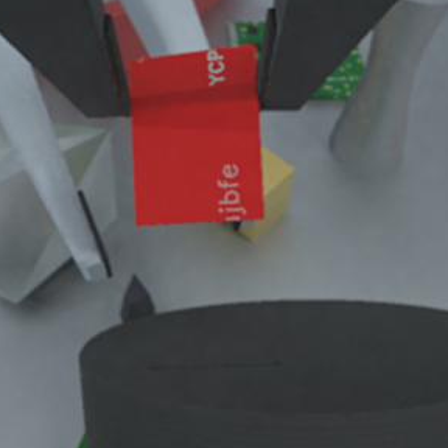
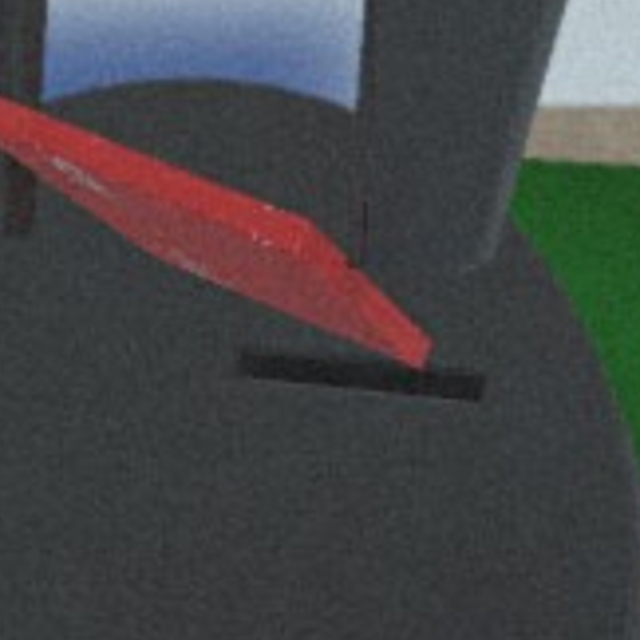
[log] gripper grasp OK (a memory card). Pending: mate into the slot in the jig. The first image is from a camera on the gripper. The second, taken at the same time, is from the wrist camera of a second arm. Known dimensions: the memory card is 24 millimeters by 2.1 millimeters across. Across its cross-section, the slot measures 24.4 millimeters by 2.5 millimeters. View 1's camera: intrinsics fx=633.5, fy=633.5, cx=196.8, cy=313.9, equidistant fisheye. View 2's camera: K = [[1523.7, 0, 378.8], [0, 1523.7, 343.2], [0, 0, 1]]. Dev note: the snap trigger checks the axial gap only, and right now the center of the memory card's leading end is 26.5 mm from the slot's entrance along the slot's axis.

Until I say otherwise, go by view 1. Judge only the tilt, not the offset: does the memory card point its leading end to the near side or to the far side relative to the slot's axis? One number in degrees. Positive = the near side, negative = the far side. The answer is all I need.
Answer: 4

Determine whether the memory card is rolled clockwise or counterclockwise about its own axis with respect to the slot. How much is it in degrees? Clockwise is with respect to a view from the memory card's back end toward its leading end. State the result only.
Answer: clockwise, 17 degrees

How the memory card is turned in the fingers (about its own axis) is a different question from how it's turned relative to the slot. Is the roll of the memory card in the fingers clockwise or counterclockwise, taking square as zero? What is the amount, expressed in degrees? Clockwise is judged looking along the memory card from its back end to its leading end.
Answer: clockwise, 17 degrees

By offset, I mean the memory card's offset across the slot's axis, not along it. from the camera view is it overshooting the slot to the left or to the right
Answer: to the left

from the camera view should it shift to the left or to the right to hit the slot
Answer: to the right

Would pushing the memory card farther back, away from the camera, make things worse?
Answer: Yes
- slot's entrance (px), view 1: [213, 364]
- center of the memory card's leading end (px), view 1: [198, 222]
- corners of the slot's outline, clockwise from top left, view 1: [149, 365], [277, 360], [279, 363], [148, 368]
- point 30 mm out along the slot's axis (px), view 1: [208, 203]
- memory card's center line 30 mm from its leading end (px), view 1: [191, 63]
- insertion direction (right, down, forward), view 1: [0.04, 0.98, 0.19]
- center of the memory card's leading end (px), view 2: [290, 299]
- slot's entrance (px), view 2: [356, 375]
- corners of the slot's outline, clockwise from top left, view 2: [239, 350], [483, 375], [479, 400], [234, 374]
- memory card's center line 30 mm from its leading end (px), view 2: [138, 177]
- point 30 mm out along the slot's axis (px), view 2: [256, 270]
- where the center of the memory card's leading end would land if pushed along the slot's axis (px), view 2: [373, 387]
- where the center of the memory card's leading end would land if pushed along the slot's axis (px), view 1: [203, 363]
